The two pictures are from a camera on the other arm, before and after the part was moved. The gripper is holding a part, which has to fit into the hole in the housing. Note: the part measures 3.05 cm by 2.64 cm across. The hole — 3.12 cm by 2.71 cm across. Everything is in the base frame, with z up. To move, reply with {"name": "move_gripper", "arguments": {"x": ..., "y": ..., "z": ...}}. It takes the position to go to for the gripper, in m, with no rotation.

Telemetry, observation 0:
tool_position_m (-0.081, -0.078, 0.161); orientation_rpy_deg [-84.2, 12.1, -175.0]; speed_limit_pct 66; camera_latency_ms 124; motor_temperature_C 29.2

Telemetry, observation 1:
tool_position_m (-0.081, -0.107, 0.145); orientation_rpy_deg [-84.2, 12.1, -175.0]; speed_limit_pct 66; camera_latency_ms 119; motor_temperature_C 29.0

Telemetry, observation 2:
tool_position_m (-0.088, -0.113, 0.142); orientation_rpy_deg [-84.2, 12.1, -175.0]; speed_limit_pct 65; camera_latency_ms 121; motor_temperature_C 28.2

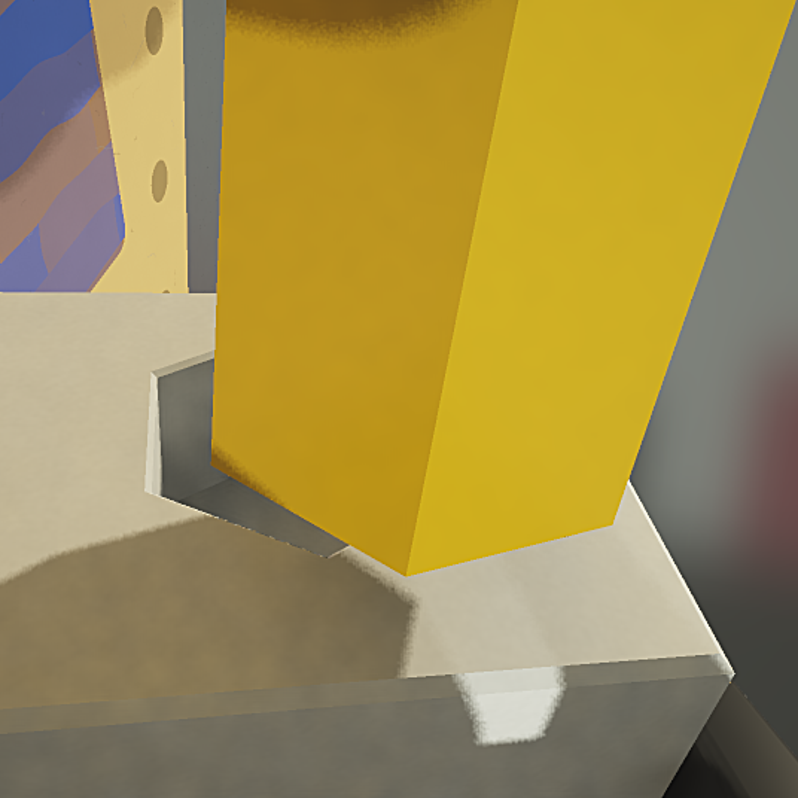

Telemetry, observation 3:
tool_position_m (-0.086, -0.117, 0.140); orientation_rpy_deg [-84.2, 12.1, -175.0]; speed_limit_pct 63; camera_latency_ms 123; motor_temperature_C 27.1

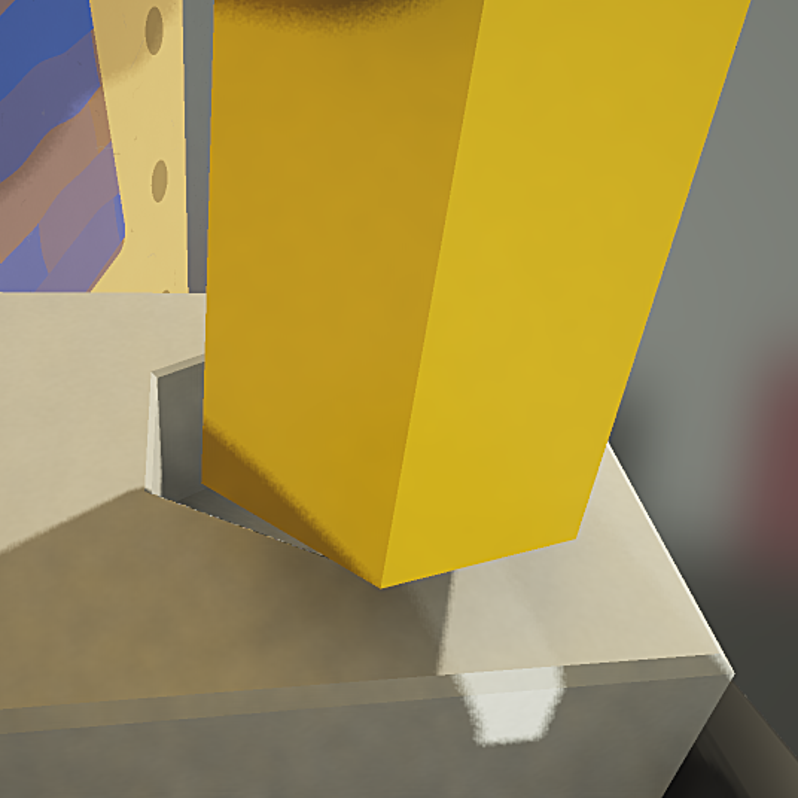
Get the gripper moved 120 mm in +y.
{"name": "move_gripper", "arguments": {"x": -0.086, "y": 0.003, "z": 0.140}}

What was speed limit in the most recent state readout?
63%

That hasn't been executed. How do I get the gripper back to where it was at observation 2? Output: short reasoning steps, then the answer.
Now at (-0.086, -0.117, 0.140)
Move by (-0.002, 0.004, 0.002)
x: -0.086 - 0.002 = -0.088
y: -0.117 + 0.004 = -0.113
z: 0.140 + 0.002 = 0.142
Answer: {"name": "move_gripper", "arguments": {"x": -0.088, "y": -0.113, "z": 0.142}}
